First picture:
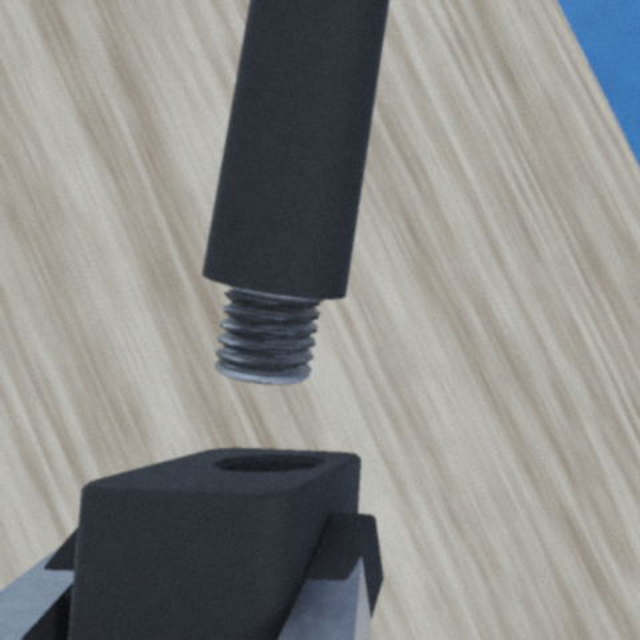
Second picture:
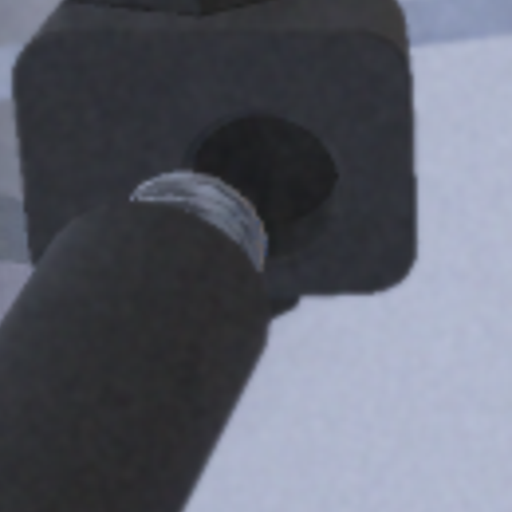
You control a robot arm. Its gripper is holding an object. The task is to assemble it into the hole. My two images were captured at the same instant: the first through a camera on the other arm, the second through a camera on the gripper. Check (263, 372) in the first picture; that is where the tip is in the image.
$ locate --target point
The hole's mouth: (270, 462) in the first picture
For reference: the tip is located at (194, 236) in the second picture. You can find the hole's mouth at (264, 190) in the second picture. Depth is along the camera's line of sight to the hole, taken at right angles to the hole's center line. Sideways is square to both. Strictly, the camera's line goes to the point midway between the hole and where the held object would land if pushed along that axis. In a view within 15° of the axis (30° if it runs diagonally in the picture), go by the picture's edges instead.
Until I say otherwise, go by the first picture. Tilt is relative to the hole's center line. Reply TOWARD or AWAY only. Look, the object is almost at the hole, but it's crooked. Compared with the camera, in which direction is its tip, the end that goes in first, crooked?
AWAY
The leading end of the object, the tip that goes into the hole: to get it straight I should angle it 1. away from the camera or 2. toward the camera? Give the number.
2
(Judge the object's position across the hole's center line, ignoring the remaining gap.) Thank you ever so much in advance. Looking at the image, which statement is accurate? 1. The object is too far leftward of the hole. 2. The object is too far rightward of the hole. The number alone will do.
1
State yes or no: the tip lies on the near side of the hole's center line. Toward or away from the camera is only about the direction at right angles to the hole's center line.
yes
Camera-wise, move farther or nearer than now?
Farther
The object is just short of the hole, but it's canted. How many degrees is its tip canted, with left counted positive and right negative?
+5°
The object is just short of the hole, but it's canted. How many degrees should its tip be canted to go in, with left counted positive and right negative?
-5°
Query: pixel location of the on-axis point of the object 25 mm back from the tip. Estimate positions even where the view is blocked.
(285, 232)
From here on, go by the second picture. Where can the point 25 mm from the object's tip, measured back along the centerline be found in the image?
(129, 351)
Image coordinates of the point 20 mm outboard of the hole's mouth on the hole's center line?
(255, 241)
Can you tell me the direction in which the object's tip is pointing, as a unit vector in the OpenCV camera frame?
[0.01, -0.51, 0.86]
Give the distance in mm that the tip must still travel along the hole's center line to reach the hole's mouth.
16.7 mm
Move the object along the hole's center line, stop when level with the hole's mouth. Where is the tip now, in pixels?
(206, 193)
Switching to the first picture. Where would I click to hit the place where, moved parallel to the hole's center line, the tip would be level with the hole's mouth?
(256, 468)
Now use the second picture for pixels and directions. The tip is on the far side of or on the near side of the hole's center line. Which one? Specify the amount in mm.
far side, 2.0 mm
